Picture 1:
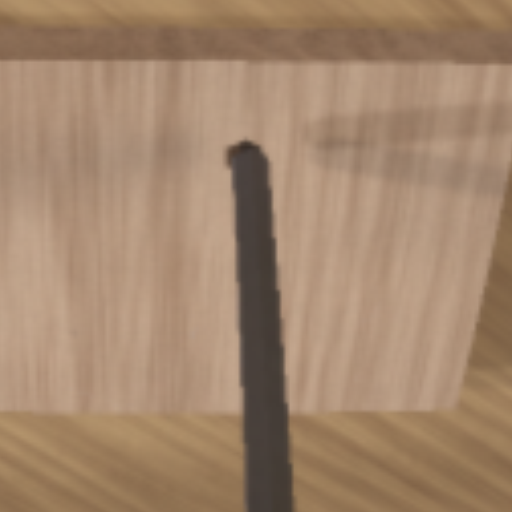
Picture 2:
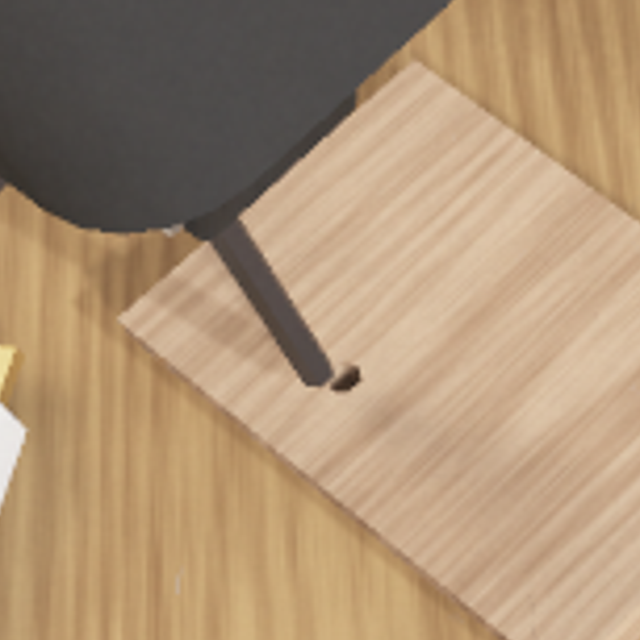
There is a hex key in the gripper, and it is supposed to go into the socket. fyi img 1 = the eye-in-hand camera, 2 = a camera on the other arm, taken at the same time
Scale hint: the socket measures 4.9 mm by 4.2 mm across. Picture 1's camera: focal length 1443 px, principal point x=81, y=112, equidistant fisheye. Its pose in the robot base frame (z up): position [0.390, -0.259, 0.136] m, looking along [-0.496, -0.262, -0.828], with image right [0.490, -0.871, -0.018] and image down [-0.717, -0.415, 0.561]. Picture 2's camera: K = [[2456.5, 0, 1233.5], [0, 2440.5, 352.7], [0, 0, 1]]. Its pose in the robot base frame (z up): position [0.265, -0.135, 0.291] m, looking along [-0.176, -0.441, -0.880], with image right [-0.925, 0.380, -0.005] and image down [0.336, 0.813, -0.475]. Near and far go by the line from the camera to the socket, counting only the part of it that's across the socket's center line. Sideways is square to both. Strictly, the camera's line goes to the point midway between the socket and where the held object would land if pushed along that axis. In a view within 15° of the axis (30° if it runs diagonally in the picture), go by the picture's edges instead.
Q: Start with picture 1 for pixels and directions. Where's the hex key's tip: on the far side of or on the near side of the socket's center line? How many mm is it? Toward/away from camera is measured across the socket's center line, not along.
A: 2.3 mm to the near side
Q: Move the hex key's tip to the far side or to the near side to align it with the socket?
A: far side
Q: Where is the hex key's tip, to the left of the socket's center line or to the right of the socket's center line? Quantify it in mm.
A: 0.5 mm right
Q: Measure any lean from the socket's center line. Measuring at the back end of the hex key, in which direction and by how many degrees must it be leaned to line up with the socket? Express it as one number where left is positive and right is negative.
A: -2°
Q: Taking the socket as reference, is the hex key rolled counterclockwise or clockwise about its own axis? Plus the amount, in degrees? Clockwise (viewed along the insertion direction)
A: Hard to tell from this view: somewhere between 17° clockwise and 13° counterclockwise. I'd look again from closer, or from another side.
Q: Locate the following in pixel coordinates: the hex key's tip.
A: x=250, y=163
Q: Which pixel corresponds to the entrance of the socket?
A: x=244, y=156
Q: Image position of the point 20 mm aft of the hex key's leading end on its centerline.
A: x=257, y=287
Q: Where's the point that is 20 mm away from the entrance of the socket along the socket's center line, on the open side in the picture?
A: x=259, y=274
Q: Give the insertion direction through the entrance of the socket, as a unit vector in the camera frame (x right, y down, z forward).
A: [0.02, -0.56, 0.83]
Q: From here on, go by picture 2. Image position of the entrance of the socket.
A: x=344, y=378
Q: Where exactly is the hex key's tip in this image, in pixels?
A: x=318, y=374
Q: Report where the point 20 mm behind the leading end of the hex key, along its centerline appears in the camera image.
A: x=269, y=299
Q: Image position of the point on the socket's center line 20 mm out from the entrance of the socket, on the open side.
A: x=291, y=303
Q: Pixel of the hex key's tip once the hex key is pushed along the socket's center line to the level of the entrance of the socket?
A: x=329, y=390
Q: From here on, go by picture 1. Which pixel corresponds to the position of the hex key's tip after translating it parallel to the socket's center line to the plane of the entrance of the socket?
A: x=246, y=139
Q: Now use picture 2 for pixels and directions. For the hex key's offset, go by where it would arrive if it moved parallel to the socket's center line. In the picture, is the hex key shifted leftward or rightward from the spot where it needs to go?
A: It's shifted leftward.
